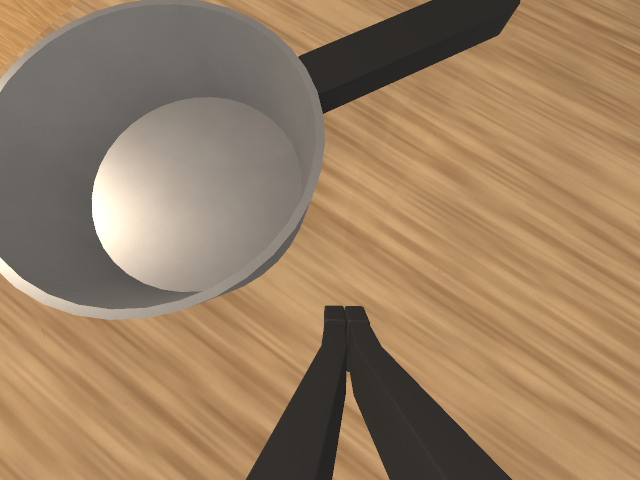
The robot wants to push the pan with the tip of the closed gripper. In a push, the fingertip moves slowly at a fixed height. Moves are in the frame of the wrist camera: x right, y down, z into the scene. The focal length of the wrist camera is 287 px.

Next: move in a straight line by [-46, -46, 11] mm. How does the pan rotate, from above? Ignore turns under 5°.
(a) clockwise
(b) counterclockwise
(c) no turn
c
